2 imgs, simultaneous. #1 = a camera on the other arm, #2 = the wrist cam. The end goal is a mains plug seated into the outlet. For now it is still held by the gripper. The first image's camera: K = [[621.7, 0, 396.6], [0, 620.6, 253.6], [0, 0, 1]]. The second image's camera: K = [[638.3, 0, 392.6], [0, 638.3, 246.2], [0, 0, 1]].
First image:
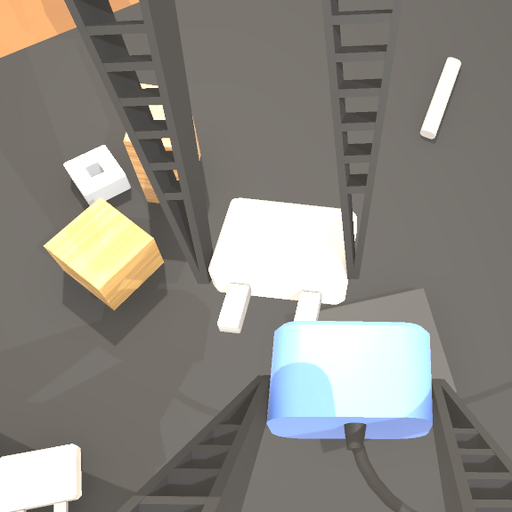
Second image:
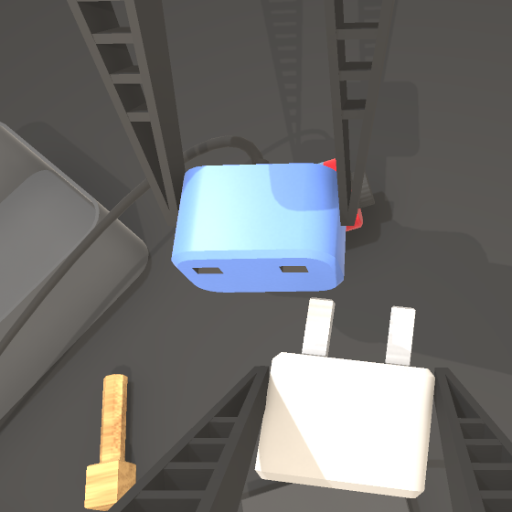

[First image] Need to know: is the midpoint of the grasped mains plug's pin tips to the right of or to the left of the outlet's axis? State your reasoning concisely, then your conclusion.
Tip at (265, 333), outlet at (357, 331)
Gap along the axis ≈ 4.3 mm
Pushed straight in, it lands at (264, 347)
Its miss has a component of 91.9 px left
Scale that way ≈ 3.57 px/mm
Offset = 91.9 / 3.57 = 25.7 mm
Answer: Left

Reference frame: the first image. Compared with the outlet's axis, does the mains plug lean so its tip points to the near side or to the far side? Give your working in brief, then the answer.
Tip at (265, 333)
30 mm back along its center line: (285, 252)
If it were straight, that would be at (273, 244)
The difference has a component of 5.9 px to the far side
At about 1.44 px/mm, that's 5.9 / 1.44 = 4.1 mm
Its tail end leans asin(4.1 / 30) = 8° that way, so its tip points to the near side
Answer: Near side

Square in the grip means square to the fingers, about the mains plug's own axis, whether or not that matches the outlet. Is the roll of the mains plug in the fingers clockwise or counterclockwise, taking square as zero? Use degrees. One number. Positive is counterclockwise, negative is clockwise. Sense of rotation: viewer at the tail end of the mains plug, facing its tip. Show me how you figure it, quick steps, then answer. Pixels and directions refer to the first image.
Across its tip, its midline runs from (217, 328) to (312, 339)
Square in the fingers, that would run from (218, 330) to (312, 337)
So it's rolled about 5° counterclockwise
Answer: 5

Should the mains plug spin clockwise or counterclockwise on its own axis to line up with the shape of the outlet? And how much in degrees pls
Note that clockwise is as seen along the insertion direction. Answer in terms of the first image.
2 degrees counterclockwise

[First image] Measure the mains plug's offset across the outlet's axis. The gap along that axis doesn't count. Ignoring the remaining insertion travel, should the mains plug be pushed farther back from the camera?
No.

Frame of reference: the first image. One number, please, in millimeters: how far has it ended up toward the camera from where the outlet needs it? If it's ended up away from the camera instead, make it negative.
-17.1 mm
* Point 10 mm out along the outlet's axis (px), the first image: (357, 297)
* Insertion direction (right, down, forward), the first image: [0.01, 0.89, -0.46]
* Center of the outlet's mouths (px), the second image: (250, 270)
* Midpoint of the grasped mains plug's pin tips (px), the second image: (363, 303)
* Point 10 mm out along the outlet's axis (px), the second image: (246, 308)
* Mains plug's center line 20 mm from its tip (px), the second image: (353, 379)
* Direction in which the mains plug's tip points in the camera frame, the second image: [0.11, -0.96, 0.24]
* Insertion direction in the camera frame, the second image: [0.01, -0.92, 0.39]
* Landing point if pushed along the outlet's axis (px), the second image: (363, 288)

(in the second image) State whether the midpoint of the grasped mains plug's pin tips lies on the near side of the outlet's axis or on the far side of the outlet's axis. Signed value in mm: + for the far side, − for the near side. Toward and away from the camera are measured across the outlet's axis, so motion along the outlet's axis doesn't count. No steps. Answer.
9.3

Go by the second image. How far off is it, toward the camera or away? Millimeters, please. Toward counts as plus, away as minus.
-9.3 mm
